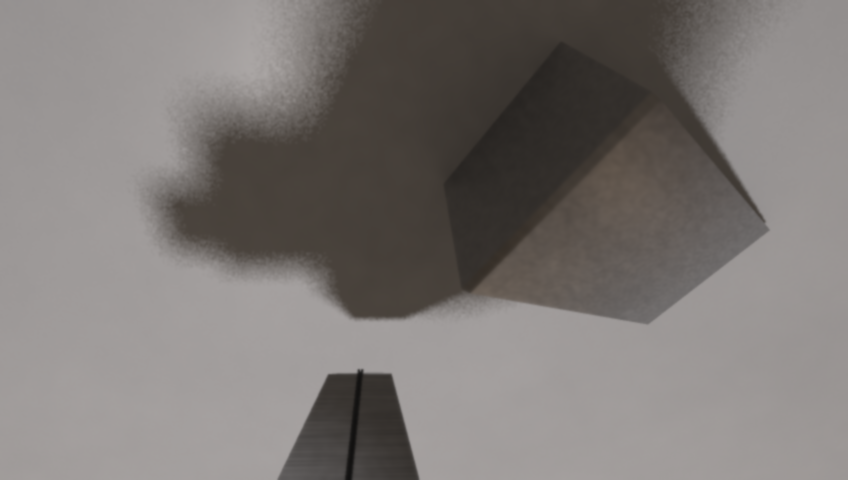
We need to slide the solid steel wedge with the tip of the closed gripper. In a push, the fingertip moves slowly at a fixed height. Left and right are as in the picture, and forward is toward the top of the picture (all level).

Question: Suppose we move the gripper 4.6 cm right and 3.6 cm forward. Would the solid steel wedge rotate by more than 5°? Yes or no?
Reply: No
